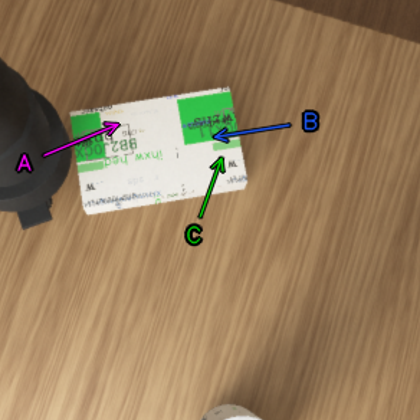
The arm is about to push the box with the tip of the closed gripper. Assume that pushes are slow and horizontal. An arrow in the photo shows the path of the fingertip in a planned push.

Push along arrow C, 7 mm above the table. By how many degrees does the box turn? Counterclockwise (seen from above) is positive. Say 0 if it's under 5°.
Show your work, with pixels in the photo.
The push goes from [200, 216] to [221, 158].
In the photo, it goes mostly up.
The center of mass is at [158, 151].
The push's line passes right of the center of mass.
Pushing up, right of the center of mass, turns it counterclockwise.
Answer: 26
